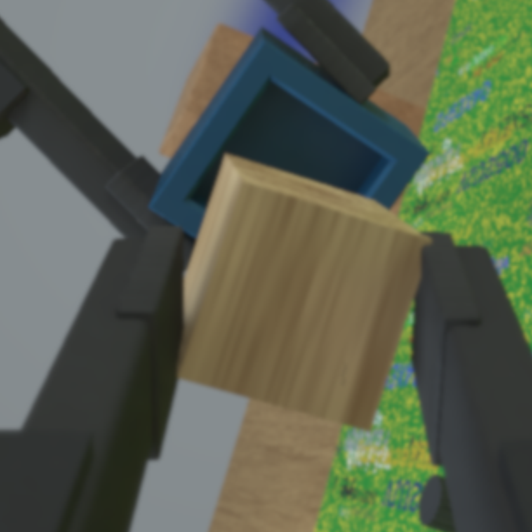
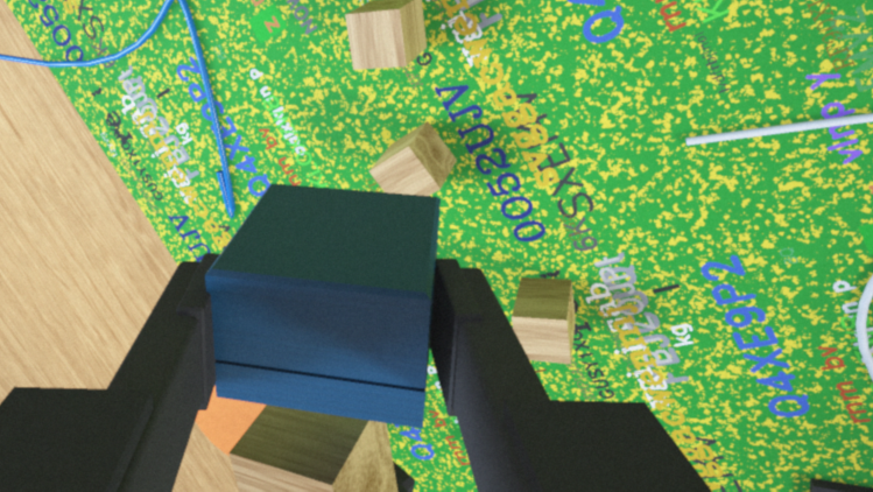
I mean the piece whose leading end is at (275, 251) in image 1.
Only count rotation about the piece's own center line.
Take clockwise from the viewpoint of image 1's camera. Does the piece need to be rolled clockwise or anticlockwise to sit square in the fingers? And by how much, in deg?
17° anticlockwise
